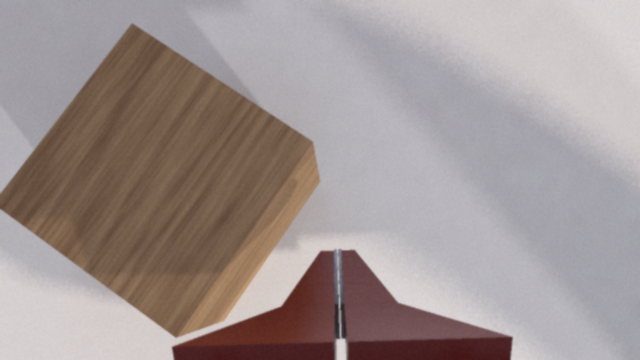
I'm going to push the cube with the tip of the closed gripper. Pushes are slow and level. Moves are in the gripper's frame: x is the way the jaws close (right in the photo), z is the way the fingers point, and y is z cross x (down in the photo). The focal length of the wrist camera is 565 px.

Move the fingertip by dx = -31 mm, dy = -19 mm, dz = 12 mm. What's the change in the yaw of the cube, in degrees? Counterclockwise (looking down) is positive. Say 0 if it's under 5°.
12
